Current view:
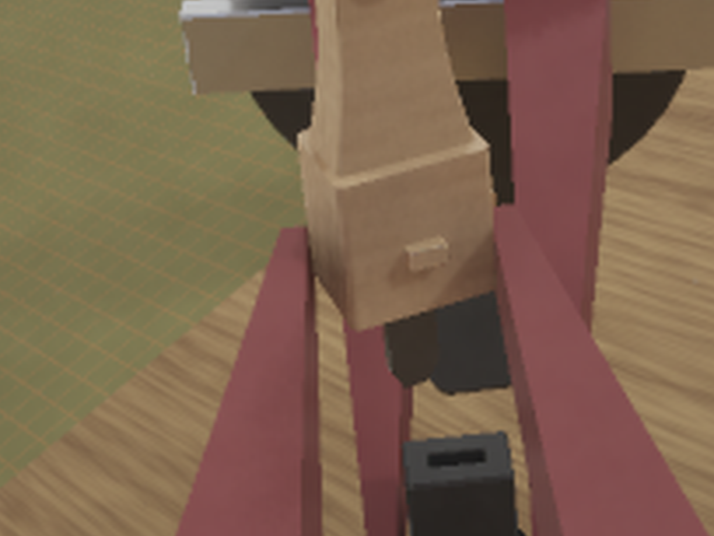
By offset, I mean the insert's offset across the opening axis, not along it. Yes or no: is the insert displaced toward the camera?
No
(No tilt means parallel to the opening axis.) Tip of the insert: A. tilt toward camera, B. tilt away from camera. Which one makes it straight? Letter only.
B
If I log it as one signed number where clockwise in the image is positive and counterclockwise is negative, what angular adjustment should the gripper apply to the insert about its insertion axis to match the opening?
19°
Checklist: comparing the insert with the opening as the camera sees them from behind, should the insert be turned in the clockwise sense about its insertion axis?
Yes
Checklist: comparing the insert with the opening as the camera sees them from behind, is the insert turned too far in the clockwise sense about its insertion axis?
No
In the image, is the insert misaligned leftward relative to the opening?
Yes
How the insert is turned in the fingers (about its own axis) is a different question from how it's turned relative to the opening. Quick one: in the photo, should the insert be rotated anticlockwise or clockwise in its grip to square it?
It should be rotated clockwise in its grip.
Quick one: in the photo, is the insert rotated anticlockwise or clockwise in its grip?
It's rotated anticlockwise in its grip.
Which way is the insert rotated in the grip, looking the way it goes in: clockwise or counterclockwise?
counterclockwise
